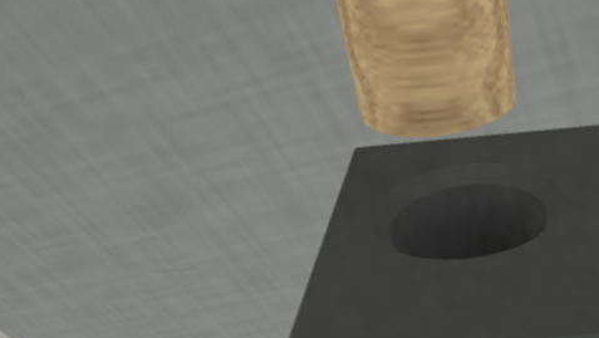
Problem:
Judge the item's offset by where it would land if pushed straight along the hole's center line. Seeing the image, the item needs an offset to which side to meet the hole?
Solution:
The right
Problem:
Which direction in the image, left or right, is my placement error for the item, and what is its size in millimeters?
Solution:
Left, 1.5 mm
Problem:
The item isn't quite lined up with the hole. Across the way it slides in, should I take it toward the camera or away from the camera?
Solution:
toward
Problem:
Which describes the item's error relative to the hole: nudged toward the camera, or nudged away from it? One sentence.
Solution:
It's nudged away from the camera.
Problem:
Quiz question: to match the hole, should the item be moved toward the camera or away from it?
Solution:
Toward it
